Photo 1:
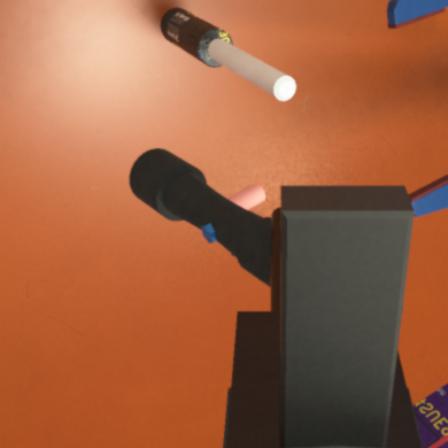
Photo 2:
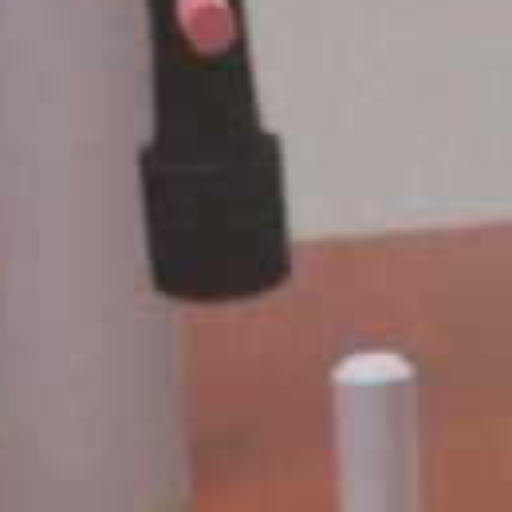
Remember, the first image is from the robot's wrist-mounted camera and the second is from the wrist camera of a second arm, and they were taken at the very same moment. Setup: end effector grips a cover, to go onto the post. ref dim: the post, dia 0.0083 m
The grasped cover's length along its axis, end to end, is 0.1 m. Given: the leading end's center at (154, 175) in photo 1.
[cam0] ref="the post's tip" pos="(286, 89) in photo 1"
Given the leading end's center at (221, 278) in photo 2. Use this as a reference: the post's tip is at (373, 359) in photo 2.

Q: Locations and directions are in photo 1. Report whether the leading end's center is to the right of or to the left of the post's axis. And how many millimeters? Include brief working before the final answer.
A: Leading end at (154, 175), post at (286, 89)
Gap along the axis ≈ 1.9 mm
Pushed straight on, it lands at (152, 173)
Its miss has a component of 139.3 px to the left
Scale that way ≈ 2.87 px/mm
Offset = 139.3 / 2.87 = 48.5 mm
Answer: 48.5 mm left
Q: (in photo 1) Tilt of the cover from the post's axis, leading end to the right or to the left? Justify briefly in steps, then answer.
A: Leading end at (154, 175)
50 mm back along its center line: (247, 235)
If it were straight, that would be at (214, 244)
The difference has a component of 35.2 px to the right
At about 3.53 px/mm, that's 35.2 / 3.53 = 10.0 mm
Its back end leans asin(10.0 / 50) = 12° that way, so its leading end points to the left
Answer: left
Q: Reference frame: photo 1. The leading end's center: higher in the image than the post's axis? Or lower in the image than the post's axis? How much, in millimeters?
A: 20.3 mm lower
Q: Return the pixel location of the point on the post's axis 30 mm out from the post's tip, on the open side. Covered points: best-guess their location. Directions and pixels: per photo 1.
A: (333, 116)
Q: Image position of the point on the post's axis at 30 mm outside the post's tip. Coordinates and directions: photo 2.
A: (360, 66)
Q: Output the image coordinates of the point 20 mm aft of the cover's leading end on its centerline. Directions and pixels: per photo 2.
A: (207, 124)
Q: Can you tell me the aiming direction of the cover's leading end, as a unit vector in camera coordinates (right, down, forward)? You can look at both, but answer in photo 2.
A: [0.09, 0.89, 0.44]
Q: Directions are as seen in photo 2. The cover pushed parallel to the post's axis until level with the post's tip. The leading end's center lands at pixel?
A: (222, 292)
